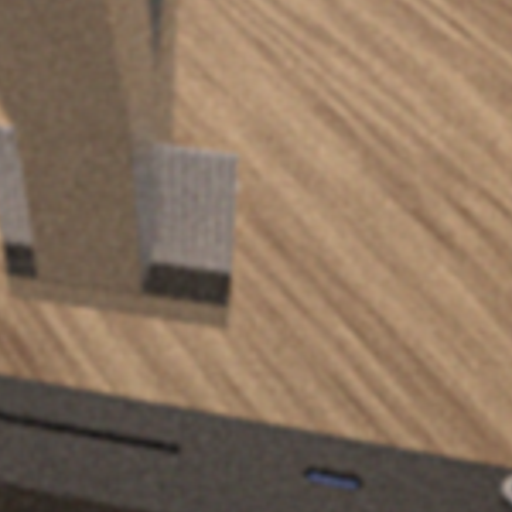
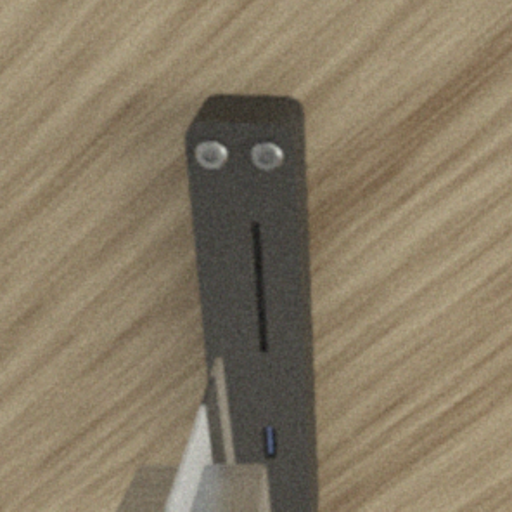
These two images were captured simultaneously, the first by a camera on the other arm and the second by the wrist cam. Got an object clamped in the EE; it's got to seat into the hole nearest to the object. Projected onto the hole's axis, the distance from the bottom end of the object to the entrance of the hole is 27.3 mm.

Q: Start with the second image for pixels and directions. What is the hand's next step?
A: Shift the object 2 mm left and 6 mm closer to the camera. Then slide it straight in.
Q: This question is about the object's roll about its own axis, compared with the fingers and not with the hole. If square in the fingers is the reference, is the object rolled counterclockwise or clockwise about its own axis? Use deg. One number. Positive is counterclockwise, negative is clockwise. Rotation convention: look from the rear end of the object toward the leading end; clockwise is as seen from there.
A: 0.0
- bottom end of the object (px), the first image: (118, 310)
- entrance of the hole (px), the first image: (81, 431)
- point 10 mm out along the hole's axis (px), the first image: (77, 387)
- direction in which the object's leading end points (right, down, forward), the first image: [-0.02, 0.58, 0.81]
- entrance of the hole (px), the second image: (259, 290)
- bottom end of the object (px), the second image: (227, 429)
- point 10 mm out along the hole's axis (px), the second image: (248, 325)
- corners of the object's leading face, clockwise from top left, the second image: (216, 359), (222, 359), (238, 493), (233, 493)
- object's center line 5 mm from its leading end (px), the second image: (220, 453)
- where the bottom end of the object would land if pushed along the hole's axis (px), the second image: (260, 319)
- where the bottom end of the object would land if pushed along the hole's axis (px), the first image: (125, 440)
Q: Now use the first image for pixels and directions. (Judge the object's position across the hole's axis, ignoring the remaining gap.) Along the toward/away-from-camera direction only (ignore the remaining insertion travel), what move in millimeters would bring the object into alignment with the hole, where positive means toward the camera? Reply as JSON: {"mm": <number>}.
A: {"mm": -2}
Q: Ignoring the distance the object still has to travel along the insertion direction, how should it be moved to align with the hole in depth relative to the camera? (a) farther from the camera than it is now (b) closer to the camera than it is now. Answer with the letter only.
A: a
